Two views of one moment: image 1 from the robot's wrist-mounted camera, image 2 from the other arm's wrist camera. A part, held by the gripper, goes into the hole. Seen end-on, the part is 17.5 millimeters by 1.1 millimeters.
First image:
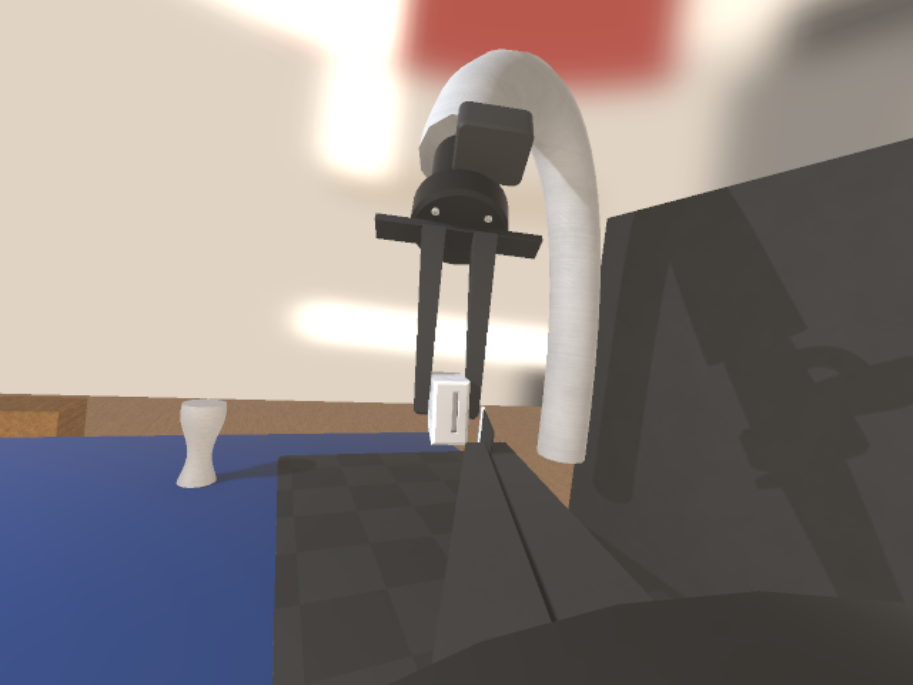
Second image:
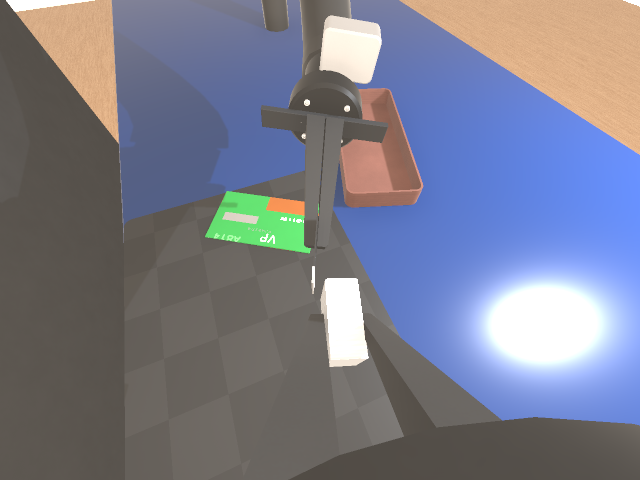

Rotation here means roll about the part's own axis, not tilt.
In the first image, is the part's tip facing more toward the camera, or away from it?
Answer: Away
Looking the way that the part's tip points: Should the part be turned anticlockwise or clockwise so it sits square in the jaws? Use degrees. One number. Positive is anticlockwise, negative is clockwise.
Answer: 6
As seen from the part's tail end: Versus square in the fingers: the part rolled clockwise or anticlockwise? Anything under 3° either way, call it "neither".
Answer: Clockwise
